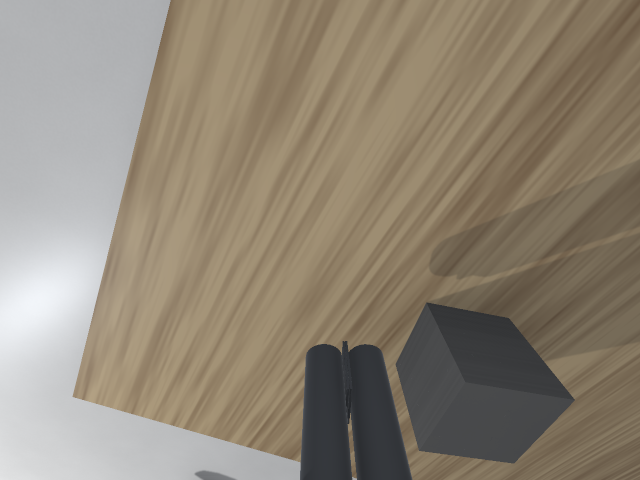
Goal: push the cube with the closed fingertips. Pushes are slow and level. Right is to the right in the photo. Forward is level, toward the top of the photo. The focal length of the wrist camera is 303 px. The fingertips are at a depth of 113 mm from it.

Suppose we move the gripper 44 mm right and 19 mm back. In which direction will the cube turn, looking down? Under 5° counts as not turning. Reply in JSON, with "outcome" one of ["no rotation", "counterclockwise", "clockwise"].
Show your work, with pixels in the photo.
The push goes from [343, 358] to [452, 390].
In the photo, it goes mostly right.
The center of mass is at [467, 378]. Projected to the push's height, it's at [477, 397].
The push's line passes through the center of mass.
Pushing right, through the center of mass, slides it with almost no turn.
Answer: {"outcome": "no rotation"}

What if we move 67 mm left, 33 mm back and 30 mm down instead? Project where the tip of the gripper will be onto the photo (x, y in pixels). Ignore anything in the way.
[204, 357]

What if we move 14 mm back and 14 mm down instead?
[340, 355]
